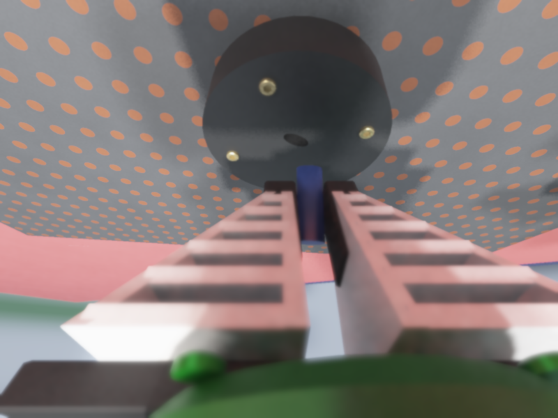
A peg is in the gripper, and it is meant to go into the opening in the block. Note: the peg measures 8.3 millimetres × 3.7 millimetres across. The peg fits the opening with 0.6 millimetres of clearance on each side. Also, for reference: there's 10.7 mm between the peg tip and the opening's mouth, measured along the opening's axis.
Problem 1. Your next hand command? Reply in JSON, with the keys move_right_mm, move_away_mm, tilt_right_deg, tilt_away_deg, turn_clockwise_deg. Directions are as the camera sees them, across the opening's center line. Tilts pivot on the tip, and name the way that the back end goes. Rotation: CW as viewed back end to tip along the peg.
{"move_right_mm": -4.3, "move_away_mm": -2.2, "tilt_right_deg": 1, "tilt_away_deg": -2, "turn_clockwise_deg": 26}
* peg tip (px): (309, 168)
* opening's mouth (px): (296, 140)
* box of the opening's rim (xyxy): [283, 133, 308, 146]
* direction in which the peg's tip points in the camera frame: [0.04, -0.90, 0.44]
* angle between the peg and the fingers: 25°
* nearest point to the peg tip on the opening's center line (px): (296, 164)
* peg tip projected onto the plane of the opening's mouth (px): (308, 144)
